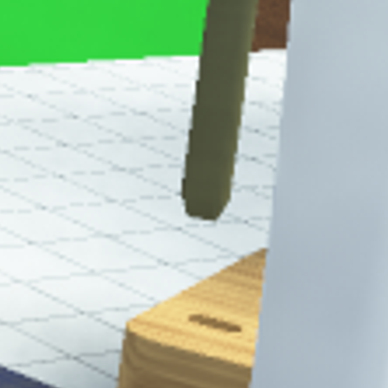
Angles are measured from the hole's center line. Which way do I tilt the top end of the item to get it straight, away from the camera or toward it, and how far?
Toward the camera, 12 degrees
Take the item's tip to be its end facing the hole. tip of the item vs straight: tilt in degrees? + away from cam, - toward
-12°
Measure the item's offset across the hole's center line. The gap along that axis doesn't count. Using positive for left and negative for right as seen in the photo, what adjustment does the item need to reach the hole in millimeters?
-5 mm
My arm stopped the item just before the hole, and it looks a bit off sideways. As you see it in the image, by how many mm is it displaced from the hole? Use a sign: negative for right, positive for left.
+5 mm
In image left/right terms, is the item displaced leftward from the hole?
Yes
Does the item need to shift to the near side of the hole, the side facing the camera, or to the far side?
near
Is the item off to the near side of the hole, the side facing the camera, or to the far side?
far
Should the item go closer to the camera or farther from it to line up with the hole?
Closer
